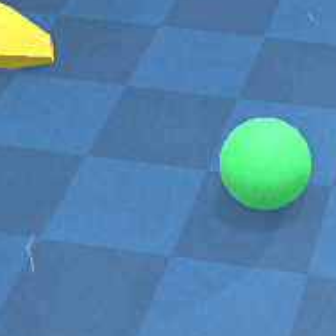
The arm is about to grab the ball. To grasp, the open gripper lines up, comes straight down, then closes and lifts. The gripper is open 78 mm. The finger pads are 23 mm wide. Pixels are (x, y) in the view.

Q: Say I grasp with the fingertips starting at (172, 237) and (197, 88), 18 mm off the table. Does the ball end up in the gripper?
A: No.
